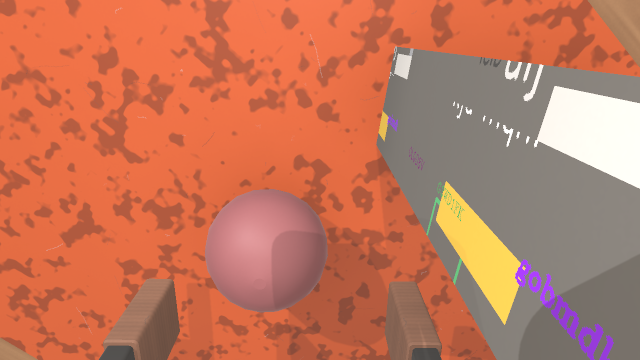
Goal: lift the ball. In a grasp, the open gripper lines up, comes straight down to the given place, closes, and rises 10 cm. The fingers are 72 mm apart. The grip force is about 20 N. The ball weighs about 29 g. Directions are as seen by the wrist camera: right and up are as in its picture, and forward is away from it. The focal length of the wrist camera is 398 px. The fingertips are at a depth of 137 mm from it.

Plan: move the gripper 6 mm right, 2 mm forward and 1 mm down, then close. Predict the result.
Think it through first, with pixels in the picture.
Open fingertips: [196, 306] and [401, 308]
Their height above the table: 39 mm
Way in: clear.
The fingers overlap it by 6 mm from their tips.
They meet a corner or a slope.
That's too steep for friction to hold.
Answer: It slips out of the fingers as they lift.

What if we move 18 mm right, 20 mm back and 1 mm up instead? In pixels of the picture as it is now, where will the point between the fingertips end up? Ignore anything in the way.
[335, 326]

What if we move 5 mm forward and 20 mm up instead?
[283, 248]
